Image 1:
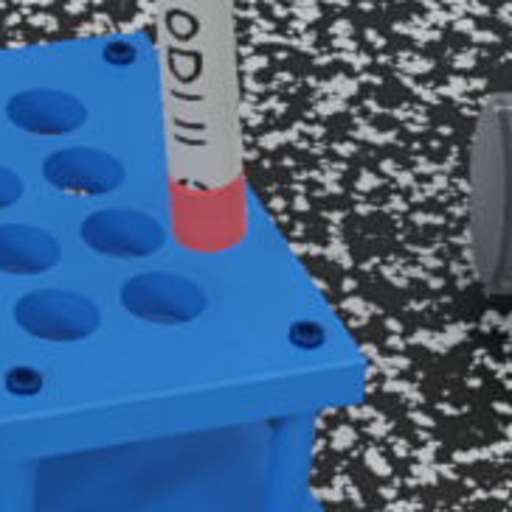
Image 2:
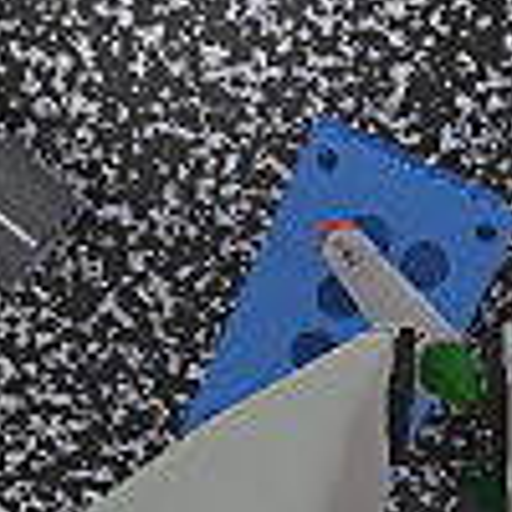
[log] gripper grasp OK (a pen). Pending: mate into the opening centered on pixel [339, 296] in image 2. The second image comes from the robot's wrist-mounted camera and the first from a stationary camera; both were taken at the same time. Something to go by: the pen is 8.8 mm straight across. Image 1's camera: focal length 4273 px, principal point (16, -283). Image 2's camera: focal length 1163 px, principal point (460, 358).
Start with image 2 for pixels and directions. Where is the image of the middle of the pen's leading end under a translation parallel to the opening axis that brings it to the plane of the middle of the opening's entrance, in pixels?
(338, 233)
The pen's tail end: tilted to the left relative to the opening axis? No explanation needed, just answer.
No
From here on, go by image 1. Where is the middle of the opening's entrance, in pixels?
(122, 233)
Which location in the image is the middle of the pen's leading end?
(209, 233)
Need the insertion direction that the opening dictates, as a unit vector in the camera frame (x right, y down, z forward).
[-0.07, 0.87, 0.48]
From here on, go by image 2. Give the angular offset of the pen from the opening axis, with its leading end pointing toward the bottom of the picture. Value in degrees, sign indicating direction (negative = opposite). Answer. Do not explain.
-1
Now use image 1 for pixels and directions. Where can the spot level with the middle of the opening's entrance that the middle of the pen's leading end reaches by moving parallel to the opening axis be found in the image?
(203, 284)
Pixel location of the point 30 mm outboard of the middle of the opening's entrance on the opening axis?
(144, 25)
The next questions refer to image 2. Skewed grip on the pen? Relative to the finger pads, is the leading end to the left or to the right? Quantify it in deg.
15 degrees left
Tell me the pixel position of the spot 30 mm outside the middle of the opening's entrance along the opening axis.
(334, 332)
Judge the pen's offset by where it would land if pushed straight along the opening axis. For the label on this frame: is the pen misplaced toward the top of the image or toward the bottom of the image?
Top
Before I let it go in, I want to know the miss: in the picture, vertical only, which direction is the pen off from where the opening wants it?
Up
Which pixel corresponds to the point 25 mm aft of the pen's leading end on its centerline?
(359, 266)
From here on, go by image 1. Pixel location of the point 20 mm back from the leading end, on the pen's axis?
(201, 105)
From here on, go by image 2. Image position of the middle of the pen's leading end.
(337, 239)
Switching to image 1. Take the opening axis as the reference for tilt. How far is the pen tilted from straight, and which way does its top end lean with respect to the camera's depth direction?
8 degrees, top end toward the camera
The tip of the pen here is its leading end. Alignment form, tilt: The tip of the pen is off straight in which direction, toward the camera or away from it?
The tip is off straight by 8° away from the camera.
